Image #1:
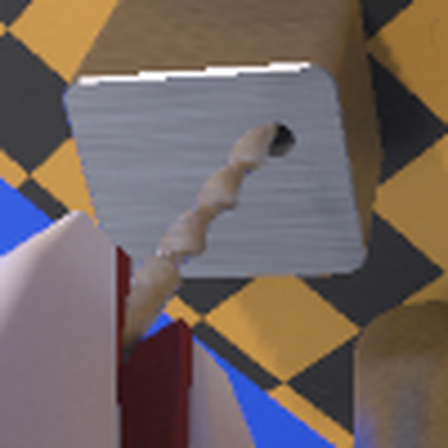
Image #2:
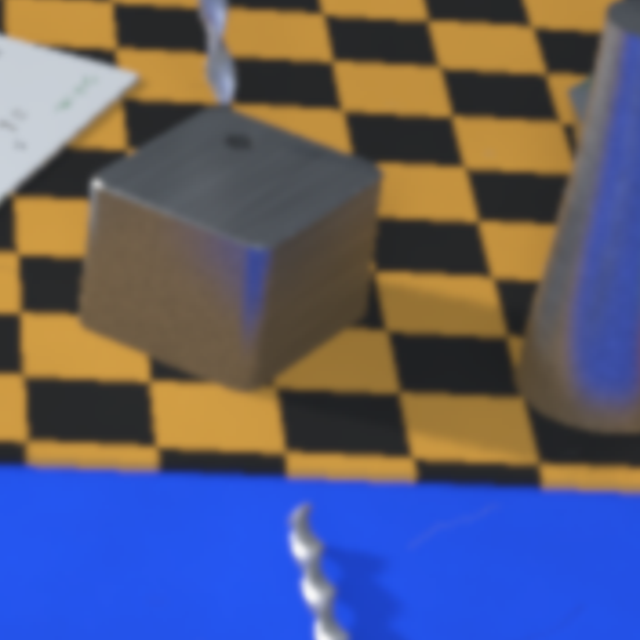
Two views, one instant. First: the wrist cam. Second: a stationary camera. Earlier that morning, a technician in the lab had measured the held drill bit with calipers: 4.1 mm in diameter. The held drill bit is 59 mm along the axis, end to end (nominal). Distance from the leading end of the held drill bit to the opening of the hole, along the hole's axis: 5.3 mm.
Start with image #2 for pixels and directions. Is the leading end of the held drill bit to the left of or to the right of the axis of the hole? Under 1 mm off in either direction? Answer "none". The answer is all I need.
Left
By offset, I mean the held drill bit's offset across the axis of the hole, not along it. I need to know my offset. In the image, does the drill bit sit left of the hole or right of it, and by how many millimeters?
Left of it, 3.0 mm
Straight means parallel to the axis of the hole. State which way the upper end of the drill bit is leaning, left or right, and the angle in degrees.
Left, 12 degrees
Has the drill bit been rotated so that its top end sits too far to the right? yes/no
no
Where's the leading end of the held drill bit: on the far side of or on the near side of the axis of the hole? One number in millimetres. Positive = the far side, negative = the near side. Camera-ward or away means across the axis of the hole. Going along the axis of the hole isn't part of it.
2.2
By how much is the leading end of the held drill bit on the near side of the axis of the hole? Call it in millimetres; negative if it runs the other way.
-2.2
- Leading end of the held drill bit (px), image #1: (264, 137)
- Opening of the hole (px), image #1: (275, 140)
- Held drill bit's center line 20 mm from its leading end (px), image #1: (206, 215)
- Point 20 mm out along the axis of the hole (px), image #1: (243, 245)
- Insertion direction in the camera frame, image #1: [0.20, -0.41, 0.89]
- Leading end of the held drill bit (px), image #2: (223, 98)
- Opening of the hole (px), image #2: (239, 142)
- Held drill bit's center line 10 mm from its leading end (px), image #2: (215, 33)
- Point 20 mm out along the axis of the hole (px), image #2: (254, 13)
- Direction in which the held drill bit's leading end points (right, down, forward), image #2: [0.08, 0.92, 0.38]
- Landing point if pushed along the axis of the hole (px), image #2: (219, 132)
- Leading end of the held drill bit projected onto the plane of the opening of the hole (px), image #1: (272, 112)
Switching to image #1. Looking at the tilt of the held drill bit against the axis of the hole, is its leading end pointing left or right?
Right
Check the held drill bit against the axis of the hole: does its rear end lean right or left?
Left
